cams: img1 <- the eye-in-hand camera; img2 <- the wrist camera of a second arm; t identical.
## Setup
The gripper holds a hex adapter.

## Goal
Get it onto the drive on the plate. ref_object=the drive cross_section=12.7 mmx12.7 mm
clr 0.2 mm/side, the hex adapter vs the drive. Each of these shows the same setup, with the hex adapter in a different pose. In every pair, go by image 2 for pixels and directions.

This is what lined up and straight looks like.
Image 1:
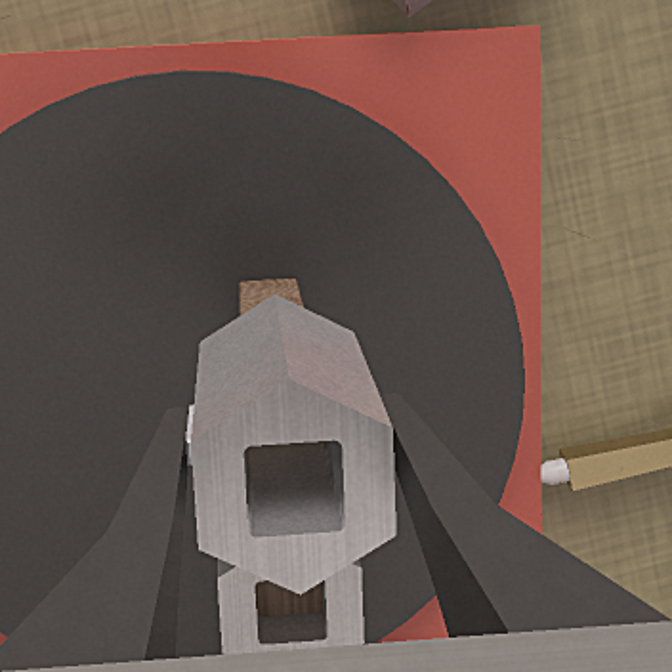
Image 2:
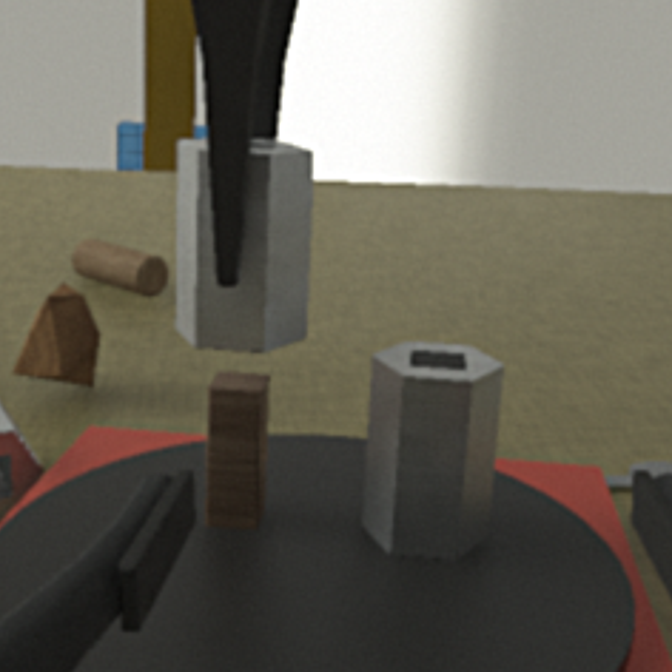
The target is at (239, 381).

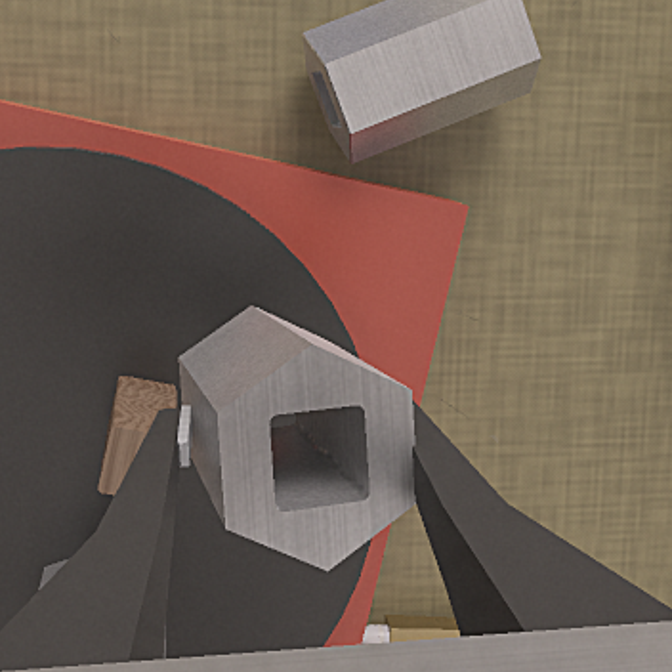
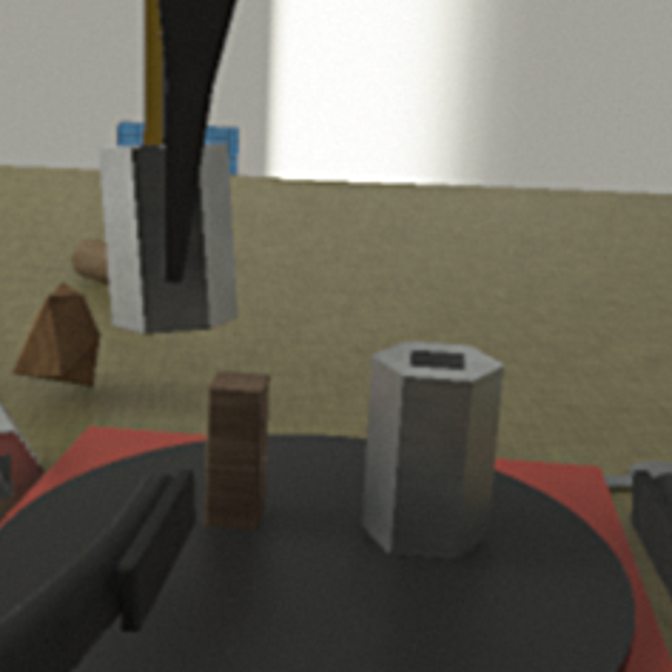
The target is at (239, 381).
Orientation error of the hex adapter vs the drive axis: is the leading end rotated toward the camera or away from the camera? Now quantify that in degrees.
Toward, 6°
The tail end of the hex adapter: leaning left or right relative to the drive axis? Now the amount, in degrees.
Left, 5°

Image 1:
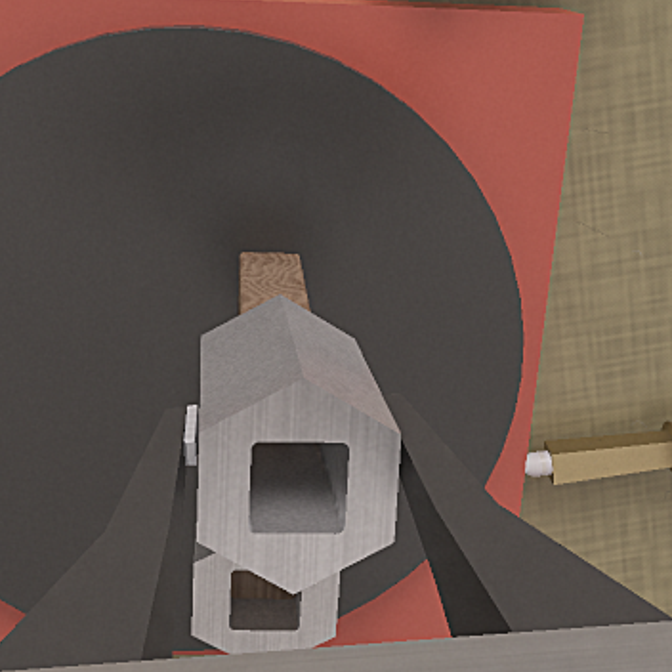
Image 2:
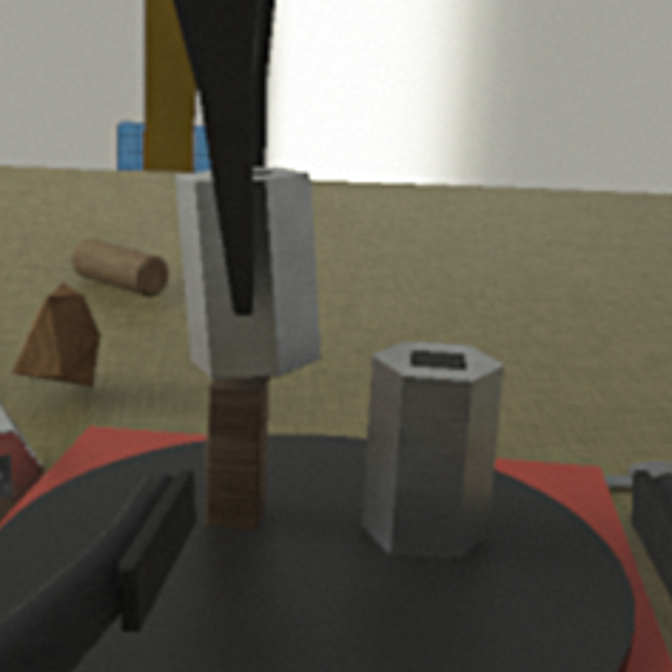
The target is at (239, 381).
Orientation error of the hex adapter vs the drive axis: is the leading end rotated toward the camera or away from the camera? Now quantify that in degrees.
Toward, 2°
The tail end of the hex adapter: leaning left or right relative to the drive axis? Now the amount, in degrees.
Left, 6°

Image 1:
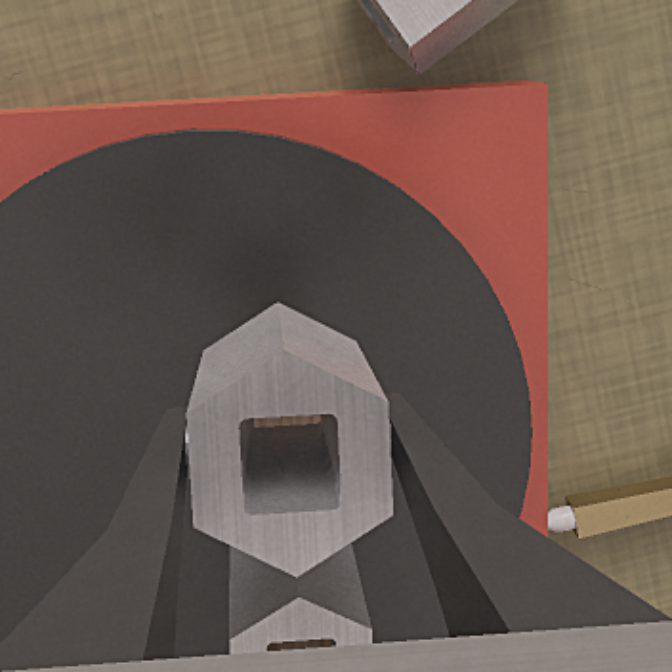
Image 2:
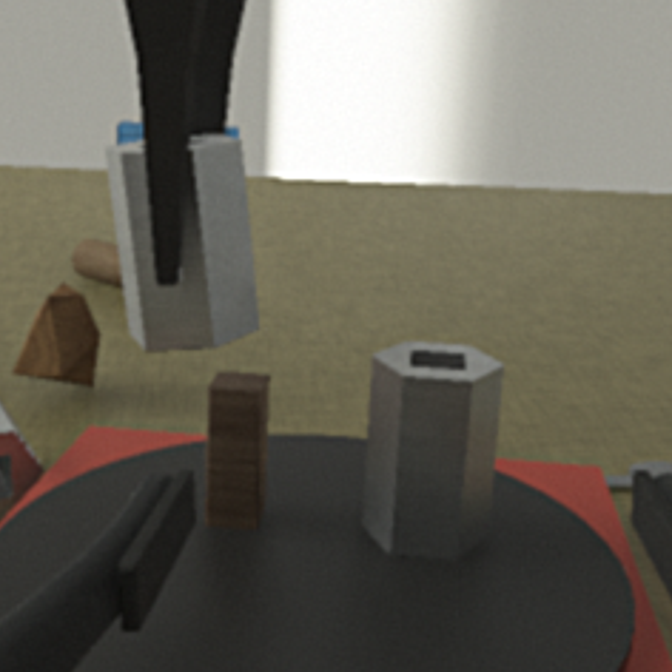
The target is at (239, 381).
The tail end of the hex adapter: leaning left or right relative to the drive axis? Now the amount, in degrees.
Left, 7°
